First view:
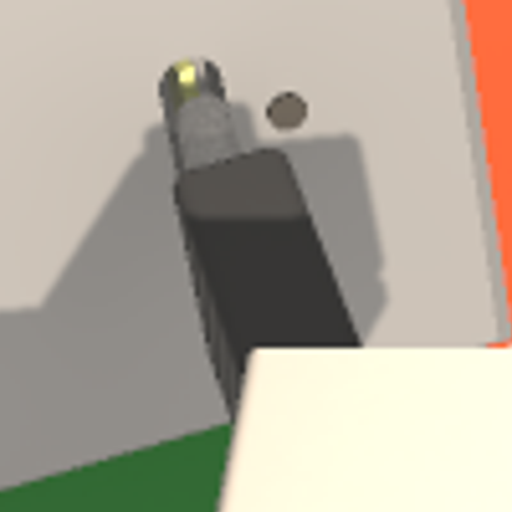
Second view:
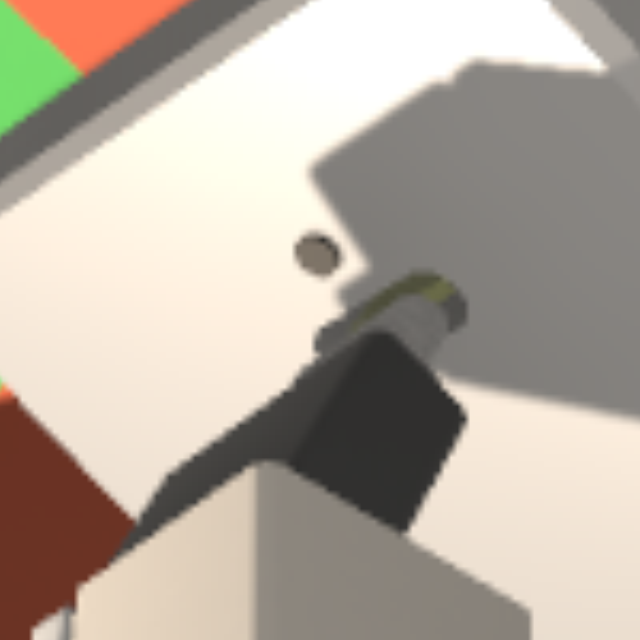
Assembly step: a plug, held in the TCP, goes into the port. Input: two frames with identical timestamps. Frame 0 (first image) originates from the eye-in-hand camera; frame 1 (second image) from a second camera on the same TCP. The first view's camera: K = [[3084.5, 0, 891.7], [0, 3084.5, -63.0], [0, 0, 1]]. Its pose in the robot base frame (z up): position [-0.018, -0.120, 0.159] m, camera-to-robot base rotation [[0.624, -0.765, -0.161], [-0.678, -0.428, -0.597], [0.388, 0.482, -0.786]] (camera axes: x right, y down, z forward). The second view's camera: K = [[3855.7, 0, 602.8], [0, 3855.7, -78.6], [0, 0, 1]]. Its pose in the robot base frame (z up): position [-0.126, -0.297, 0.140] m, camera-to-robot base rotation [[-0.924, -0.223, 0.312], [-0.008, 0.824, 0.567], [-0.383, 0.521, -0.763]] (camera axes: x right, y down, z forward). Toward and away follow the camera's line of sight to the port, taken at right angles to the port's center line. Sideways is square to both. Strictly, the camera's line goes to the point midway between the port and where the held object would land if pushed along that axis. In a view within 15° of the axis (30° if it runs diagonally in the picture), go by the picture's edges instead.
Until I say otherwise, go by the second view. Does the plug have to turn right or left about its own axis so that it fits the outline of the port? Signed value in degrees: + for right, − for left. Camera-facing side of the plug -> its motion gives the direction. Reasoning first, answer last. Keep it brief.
Across its tip, its midline runs from (352, 330) to (393, 373)
Matched to the port, that would run from (352, 330) to (392, 373)
So it's rolled about 1° left
Answer: 1

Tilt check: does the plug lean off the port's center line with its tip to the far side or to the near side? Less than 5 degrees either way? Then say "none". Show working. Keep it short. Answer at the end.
If it were straight, the plug would be seen about 47° from end-on
It's seen about 37° from end-on
Its back end leans 47 - 37 = 10° to the near side, so its tip points to the far side
Answer: Far side
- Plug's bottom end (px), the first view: (208, 152)
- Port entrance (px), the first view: (200, 132)
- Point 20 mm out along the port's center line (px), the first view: (295, 371)
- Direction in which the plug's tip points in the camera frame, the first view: [-0.40, -0.62, 0.67]
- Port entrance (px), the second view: (389, 327)
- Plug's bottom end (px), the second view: (372, 351)
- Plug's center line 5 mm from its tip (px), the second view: (333, 417)
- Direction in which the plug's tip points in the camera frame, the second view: [0.26, -0.43, 0.86]
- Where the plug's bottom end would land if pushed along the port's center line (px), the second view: (390, 327)
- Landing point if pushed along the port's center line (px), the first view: (200, 133)

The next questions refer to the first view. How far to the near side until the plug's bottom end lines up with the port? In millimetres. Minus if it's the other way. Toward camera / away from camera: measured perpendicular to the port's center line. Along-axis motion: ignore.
0.1
